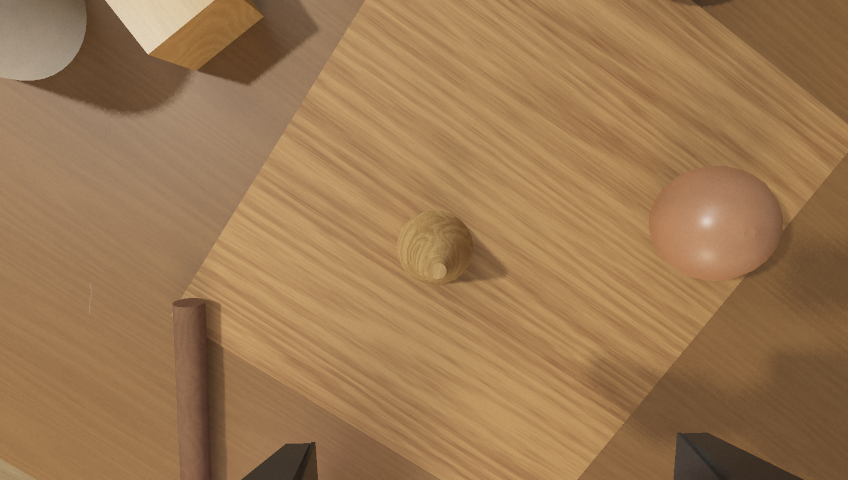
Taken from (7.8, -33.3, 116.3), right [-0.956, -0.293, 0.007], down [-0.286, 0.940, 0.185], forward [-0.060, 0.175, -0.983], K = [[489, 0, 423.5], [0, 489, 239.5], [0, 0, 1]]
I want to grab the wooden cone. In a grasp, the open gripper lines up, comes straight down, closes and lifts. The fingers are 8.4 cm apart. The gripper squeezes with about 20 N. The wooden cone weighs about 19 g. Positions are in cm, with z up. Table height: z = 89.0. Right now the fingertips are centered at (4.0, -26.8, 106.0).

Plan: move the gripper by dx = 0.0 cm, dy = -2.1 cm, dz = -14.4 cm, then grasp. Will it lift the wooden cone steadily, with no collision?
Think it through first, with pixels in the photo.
Open fingertips: (385, 253) and (548, 248)
Their height above the table: 2.5 cm
Way in: clear.
The fingers overlap it by 2.7 cm from their tips.
Width at the pads: 2.5 cm
Once gripped, the pads press on it about 20° from head-on.
Weight: about 19 g
Center of mass: (436, 254), 0.3 cm horizontally from the middle of where it's gripped
The pads can hold that.
Answer: Yes.

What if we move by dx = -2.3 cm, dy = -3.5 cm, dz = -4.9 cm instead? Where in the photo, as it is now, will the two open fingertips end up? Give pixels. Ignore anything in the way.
(445, 296) and (704, 289)

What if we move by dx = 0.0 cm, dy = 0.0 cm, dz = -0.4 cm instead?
(321, 455) and (665, 446)

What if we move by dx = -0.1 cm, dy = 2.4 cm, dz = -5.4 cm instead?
(334, 426) and (571, 420)
